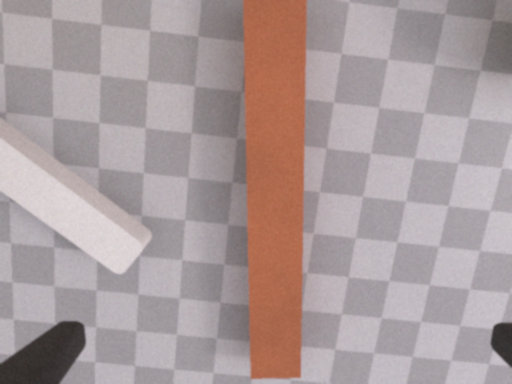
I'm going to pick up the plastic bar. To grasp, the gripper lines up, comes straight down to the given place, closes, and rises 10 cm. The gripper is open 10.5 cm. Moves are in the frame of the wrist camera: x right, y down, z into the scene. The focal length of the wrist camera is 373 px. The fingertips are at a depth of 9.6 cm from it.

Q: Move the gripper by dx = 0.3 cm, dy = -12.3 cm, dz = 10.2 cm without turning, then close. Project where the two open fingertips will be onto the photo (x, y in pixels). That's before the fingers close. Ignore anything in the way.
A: [179, 29] and [376, 31]

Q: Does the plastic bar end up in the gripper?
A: Yes

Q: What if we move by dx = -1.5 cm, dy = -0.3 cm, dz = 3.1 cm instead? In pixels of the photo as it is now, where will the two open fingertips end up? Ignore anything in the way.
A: [84, 289] and [391, 291]

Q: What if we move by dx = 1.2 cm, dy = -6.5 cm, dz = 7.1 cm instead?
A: [184, 128] and [418, 130]
